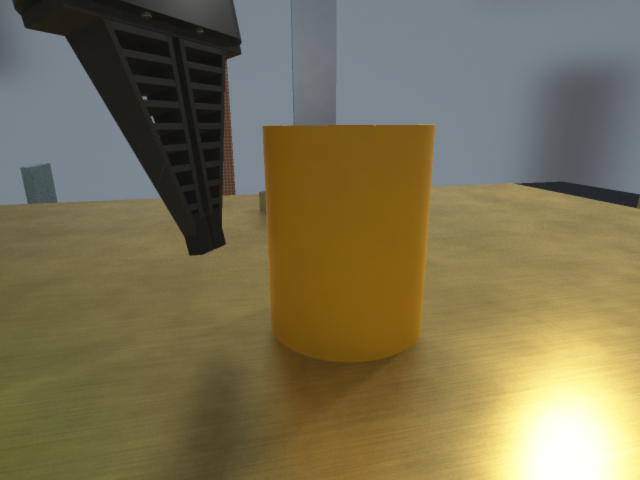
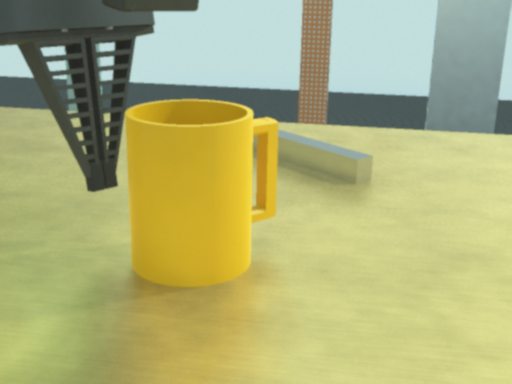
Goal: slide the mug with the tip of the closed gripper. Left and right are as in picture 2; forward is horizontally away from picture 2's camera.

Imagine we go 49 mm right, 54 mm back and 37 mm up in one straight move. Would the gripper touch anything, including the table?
Yes
